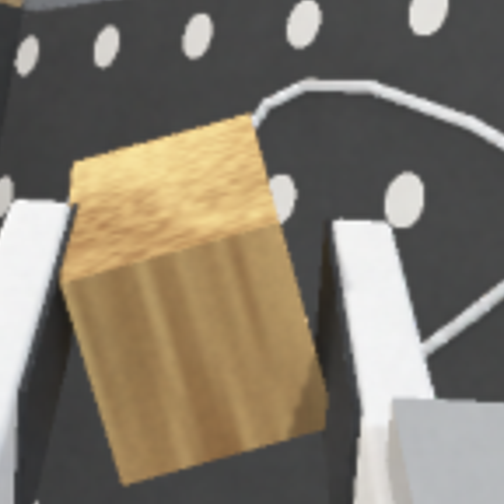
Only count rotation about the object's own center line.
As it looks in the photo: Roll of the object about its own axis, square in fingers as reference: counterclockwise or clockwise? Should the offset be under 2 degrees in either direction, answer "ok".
Counterclockwise

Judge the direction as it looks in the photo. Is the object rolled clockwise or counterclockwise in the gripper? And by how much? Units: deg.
Counterclockwise, 19 degrees

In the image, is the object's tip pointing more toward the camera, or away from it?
Away

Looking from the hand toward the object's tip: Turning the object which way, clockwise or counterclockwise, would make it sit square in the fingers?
Clockwise
